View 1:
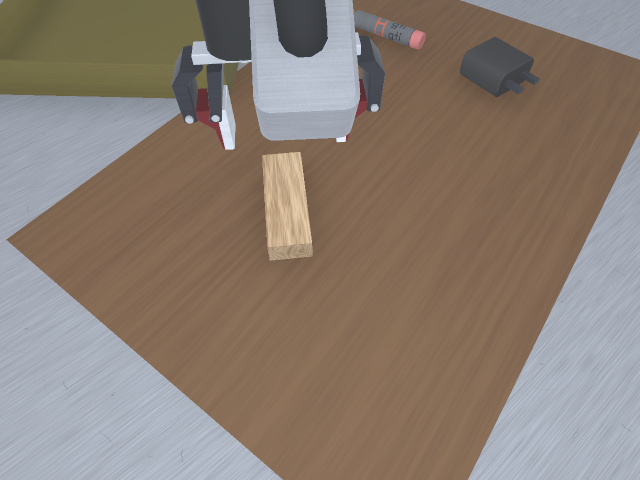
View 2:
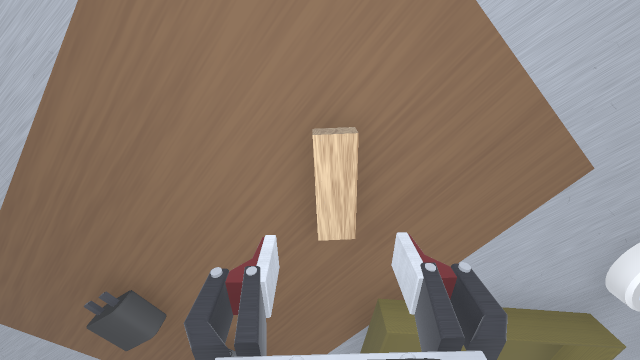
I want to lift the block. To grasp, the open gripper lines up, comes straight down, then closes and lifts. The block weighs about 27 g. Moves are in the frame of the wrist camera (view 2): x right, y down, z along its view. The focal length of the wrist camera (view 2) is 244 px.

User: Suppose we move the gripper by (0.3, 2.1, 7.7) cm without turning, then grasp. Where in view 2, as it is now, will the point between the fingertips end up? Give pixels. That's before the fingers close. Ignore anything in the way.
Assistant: (333, 249)

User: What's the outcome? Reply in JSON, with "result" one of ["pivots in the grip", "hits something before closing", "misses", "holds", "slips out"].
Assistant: {"result": "misses"}

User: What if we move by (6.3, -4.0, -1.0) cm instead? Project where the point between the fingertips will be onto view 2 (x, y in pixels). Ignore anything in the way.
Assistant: (460, 178)

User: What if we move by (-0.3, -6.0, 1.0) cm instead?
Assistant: (329, 143)

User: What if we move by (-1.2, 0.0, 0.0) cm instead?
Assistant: (314, 250)

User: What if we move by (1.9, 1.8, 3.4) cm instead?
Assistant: (360, 262)
